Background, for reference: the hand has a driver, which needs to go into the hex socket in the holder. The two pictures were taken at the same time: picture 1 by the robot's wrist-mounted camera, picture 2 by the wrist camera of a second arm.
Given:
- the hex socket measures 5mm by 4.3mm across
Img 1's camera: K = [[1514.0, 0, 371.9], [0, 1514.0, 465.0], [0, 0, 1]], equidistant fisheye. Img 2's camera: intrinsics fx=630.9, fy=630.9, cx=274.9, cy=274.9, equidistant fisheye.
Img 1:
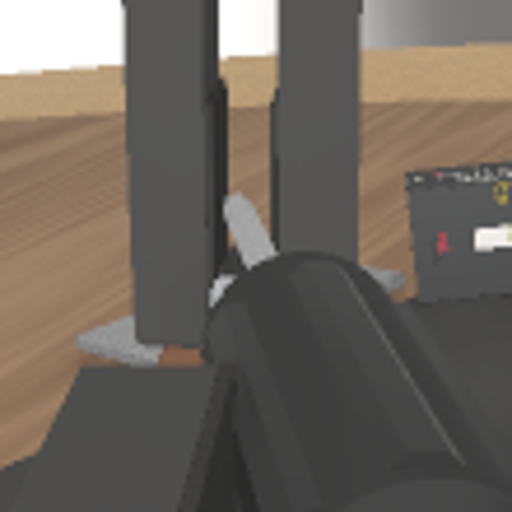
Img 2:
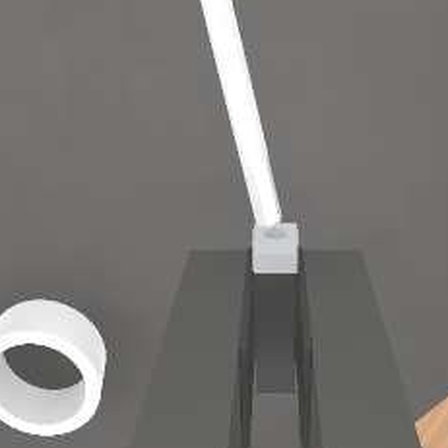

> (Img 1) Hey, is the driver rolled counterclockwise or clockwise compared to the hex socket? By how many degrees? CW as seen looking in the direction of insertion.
Unclear from this view: somewhere between 18 degrees clockwise and 23 degrees counterclockwise. I'd look again from closer, or from another side.
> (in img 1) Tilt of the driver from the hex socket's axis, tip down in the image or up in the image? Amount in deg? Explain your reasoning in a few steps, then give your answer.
Tip at (236, 206)
50 mm back along its center line: (290, 323)
If it were straight, that would be at (191, 289)
The difference has a component of 37.0 px down in the image
At about 8.9 px/mm, that's 37.0 / 8.9 = 4.2 mm
Its tail end leans asin(4.2 / 50) = 5° that way, so its tip points up in the image
Answer: 5 degrees up
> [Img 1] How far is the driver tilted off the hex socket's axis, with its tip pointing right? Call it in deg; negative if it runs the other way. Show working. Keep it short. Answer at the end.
Tip at (236, 206)
50 mm back along its center line: (290, 323)
If it were straight, that would be at (191, 289)
The difference has a component of 97.5 px right
At about 9.13 px/mm, that's 97.5 / 9.13 = 10.7 mm
Its tail end leans asin(10.7 / 50) = 12° that way, so its tip points left
Answer: -12
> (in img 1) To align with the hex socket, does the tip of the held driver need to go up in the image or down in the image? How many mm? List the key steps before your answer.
Tip at (236, 206), hex socket at (239, 316)
Gap along the axis ≈ 11.7 mm
Pushed straight in, it lands at (244, 192)
Its miss has a component of 123.9 px up in the image
Scale that way ≈ 6.54 px/mm
Offset = 123.9 / 6.54 = 18.9 mm
Answer: 18.9 mm down
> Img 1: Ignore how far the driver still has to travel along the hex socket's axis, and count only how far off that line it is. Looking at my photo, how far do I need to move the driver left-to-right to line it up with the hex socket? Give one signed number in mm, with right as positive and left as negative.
-1.2 mm
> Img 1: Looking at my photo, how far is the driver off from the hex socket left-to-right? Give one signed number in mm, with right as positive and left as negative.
+1.2 mm
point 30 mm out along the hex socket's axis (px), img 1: (217, 373)
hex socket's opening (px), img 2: (275, 233)
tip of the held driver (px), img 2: (269, 222)
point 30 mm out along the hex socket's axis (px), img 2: (275, 77)
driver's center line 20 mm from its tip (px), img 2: (239, 96)
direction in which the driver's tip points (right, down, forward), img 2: [0.22, 0.88, 0.43]
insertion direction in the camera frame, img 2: [0.00, 0.86, 0.52]
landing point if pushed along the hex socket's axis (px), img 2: (270, 287)
